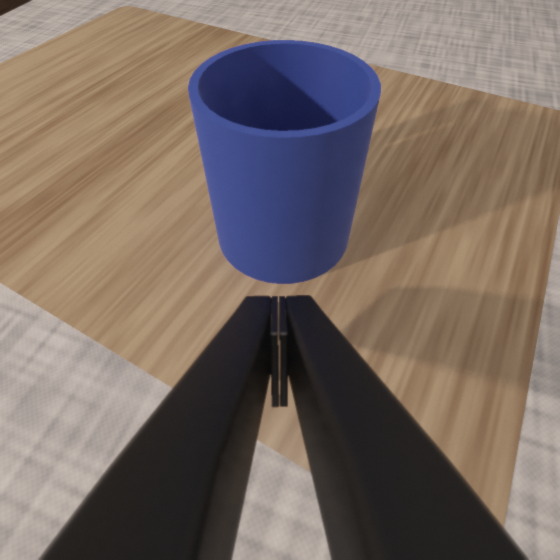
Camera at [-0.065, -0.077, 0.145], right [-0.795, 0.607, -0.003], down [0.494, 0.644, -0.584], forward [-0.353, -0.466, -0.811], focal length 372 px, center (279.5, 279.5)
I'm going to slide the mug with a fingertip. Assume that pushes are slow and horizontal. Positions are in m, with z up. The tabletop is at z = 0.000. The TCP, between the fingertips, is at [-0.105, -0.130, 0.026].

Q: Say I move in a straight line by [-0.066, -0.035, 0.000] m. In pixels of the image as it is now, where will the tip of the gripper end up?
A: [346, 197]

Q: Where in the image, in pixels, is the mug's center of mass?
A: [286, 171]

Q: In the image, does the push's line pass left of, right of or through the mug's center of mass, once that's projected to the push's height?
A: Right of it

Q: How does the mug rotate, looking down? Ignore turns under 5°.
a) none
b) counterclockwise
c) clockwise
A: b
